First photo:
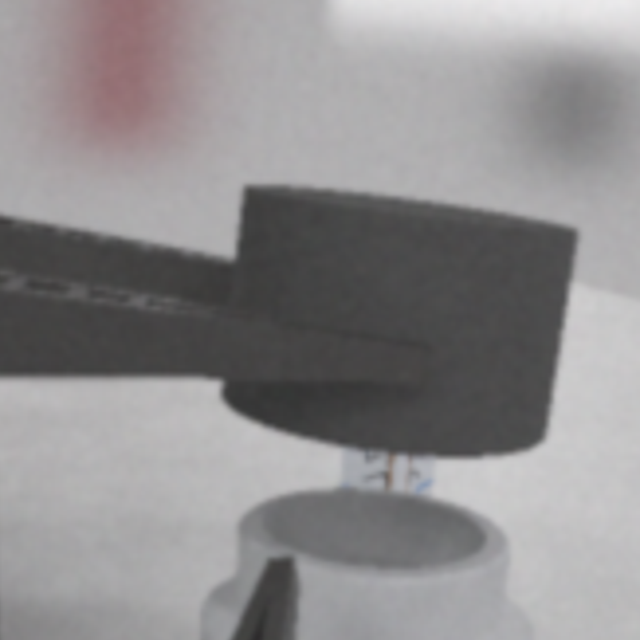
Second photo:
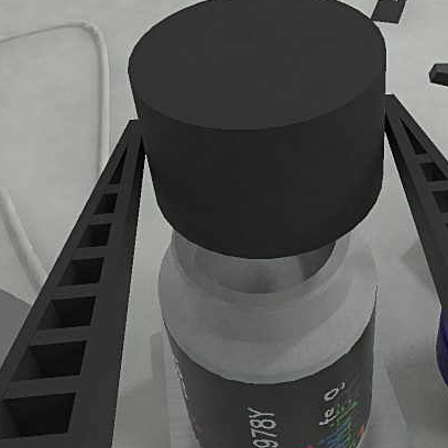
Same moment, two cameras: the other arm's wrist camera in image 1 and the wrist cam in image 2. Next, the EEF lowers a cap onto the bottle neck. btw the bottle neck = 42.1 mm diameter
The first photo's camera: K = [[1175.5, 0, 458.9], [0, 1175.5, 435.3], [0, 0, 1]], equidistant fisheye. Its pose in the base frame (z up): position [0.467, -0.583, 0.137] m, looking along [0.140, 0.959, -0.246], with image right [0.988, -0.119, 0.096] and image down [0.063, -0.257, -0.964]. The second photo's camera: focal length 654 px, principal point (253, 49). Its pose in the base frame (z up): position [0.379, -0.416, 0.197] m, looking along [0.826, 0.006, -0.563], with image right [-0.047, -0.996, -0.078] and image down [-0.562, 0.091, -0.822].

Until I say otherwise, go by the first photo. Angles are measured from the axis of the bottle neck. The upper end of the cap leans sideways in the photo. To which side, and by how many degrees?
Right, 3°

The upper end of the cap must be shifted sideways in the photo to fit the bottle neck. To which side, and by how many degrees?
Left, 3°

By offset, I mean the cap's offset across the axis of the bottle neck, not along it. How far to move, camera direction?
3 mm away from the camera.

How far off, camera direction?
3 mm too close to the camera.
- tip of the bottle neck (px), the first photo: (375, 527)
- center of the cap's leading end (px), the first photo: (383, 411)
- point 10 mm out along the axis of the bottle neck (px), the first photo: (380, 465)
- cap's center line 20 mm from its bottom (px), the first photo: (401, 277)
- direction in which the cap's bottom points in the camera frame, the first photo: [-0.14, 0.96, 0.23]
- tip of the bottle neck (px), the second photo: (261, 228)
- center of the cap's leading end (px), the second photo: (267, 169)
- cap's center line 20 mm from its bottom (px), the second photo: (260, 93)
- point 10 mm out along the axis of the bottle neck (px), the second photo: (258, 198)
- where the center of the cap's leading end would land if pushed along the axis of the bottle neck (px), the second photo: (273, 228)
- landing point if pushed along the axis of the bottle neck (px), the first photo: (374, 533)

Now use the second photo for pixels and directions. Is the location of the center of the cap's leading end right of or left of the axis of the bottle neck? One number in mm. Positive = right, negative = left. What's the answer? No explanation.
3

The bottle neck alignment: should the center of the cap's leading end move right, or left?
left
